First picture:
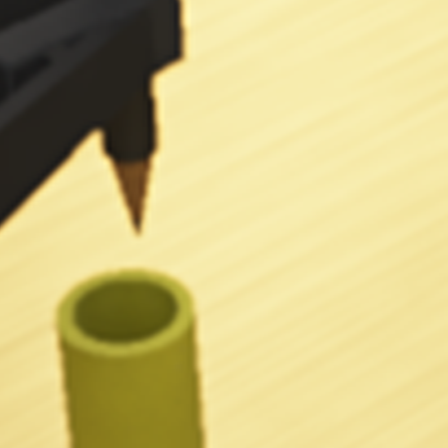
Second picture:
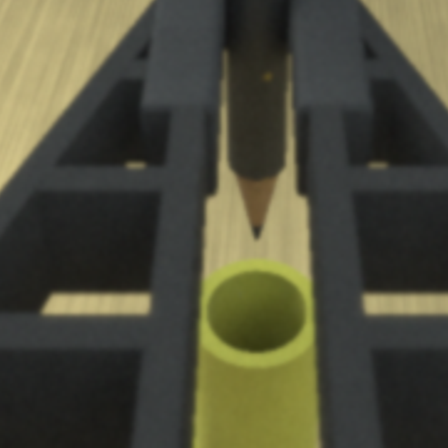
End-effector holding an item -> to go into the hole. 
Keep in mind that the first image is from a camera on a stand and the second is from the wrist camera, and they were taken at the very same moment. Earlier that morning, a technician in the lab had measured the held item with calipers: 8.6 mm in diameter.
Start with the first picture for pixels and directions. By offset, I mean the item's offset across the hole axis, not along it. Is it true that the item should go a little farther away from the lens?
No

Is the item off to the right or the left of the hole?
It's off to the right.

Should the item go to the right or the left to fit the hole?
It should go to the left.
